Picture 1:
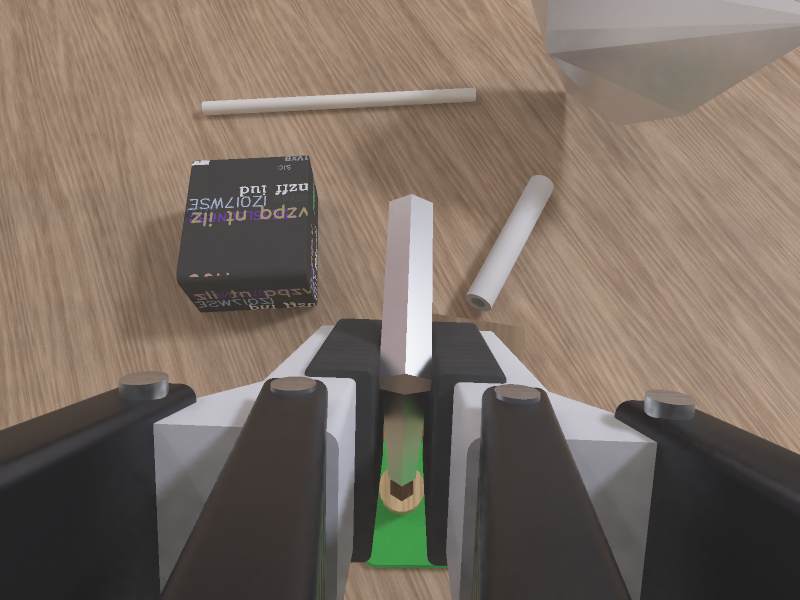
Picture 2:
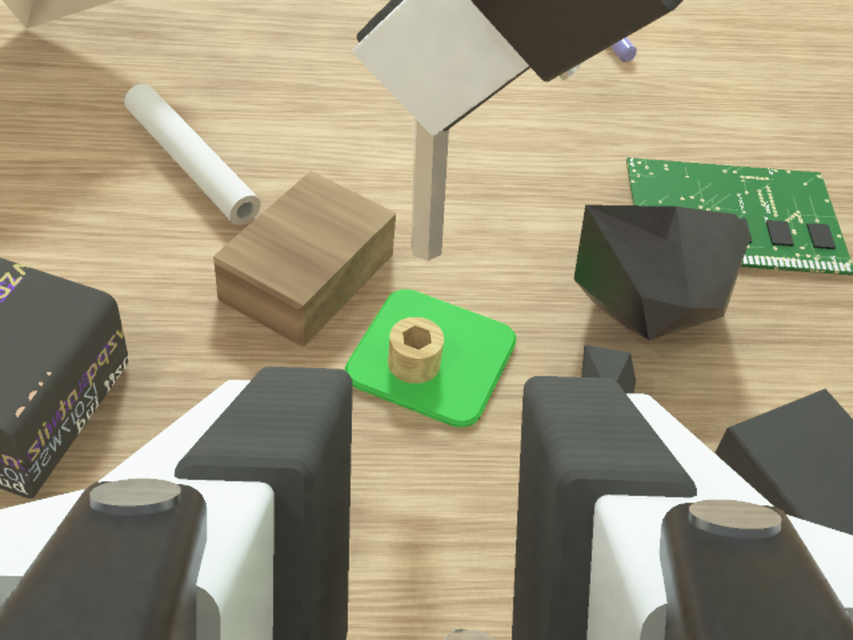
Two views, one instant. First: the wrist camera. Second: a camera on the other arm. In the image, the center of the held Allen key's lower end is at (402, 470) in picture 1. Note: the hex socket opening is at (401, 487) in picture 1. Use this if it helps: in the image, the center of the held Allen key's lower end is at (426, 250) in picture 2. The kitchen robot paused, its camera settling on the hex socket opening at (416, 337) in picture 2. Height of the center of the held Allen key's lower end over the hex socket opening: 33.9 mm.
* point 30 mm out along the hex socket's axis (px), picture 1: (402, 473)
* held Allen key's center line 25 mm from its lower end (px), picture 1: (403, 447)
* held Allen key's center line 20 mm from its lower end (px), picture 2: (428, 190)
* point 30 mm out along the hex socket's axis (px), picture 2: (425, 261)
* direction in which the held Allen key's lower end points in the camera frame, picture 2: [-0.03, 0.67, 0.74]
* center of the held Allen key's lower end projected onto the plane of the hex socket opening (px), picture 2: (416, 337)
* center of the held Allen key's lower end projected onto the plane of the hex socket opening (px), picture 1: (401, 486)
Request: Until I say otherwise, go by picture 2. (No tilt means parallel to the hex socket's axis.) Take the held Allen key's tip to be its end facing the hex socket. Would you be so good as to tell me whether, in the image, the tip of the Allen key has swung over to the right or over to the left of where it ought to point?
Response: It has swung 3° over to the right.
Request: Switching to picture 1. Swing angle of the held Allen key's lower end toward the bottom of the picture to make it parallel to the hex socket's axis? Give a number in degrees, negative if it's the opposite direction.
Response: -3
